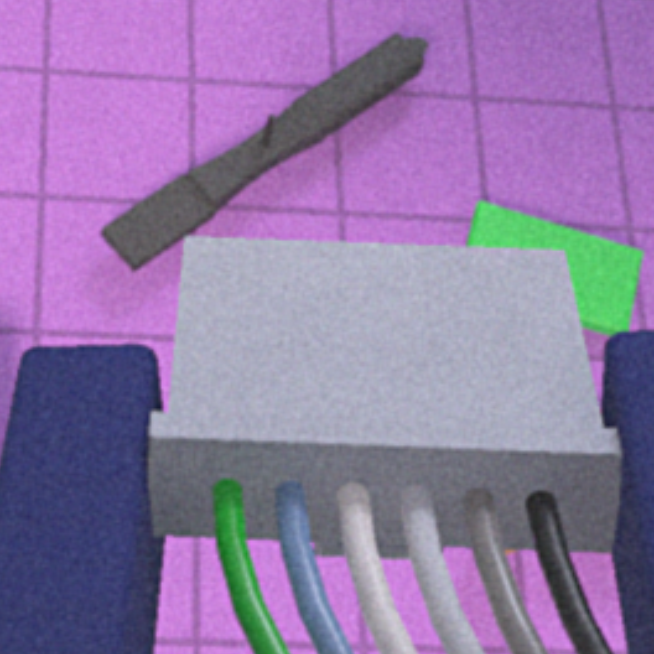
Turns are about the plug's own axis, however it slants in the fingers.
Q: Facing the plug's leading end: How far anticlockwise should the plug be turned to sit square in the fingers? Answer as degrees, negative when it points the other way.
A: -5
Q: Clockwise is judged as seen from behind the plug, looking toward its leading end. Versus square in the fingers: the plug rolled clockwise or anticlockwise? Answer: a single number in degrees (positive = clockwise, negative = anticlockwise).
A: 5
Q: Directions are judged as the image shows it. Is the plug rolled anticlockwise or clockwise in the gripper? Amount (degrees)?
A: clockwise, 5 degrees
